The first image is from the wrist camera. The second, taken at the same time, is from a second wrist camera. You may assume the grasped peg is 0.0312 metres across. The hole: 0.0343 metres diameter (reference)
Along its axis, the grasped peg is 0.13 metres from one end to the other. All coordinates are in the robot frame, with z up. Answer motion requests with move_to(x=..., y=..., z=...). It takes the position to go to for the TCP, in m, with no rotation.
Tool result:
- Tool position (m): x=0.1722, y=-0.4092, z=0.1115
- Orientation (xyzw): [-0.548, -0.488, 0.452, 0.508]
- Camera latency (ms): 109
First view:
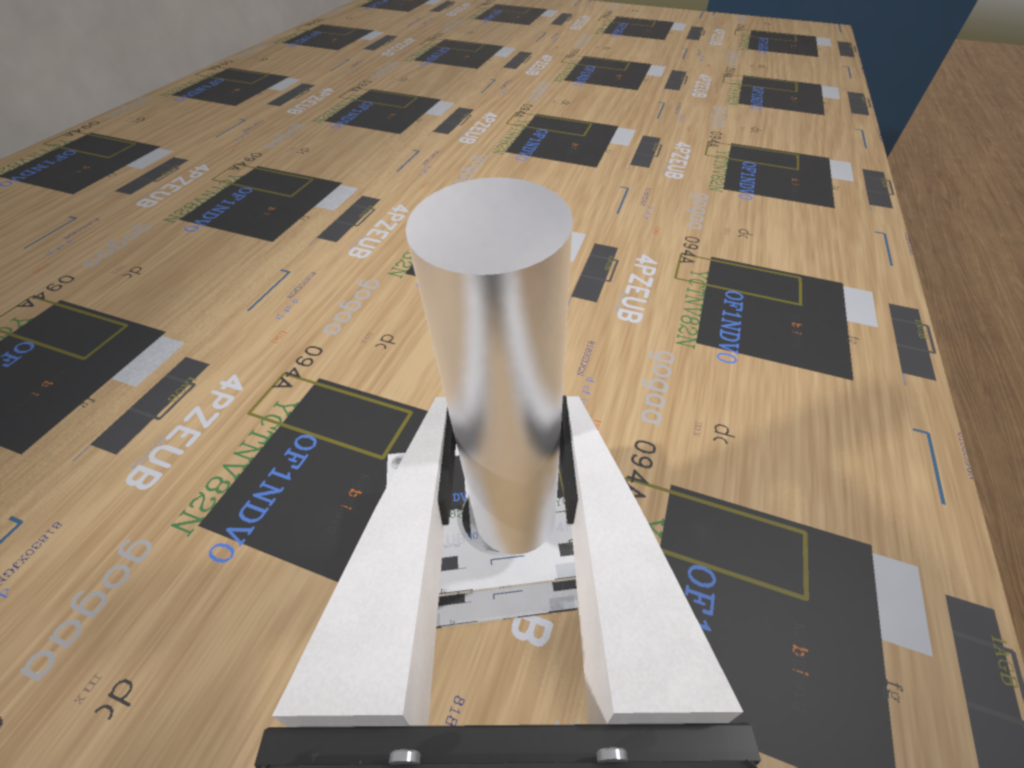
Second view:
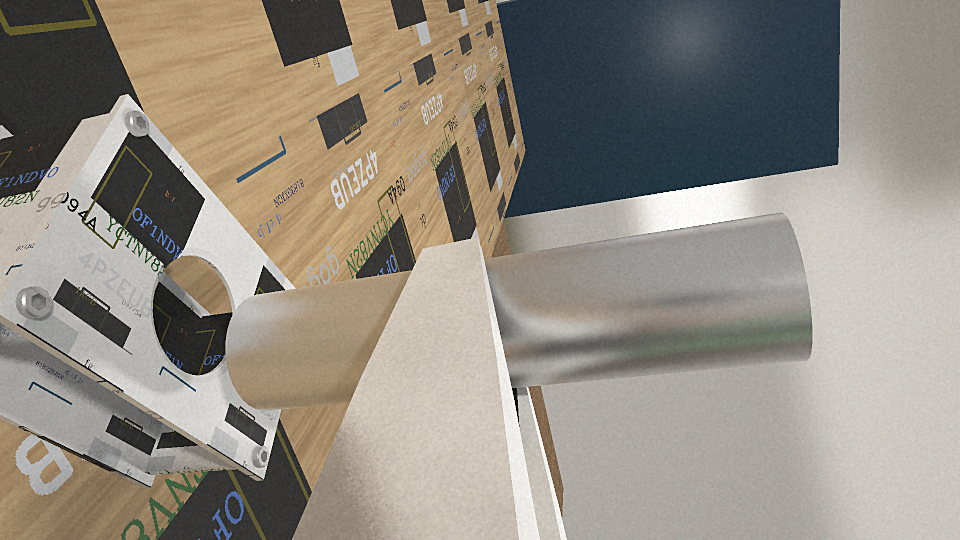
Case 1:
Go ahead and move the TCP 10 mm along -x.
move_to(x=0.1622, y=-0.4092, z=0.1115)

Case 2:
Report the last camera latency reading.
109 ms

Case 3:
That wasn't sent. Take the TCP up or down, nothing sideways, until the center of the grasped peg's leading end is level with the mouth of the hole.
move_to(x=0.1722, y=-0.4092, z=0.0904)
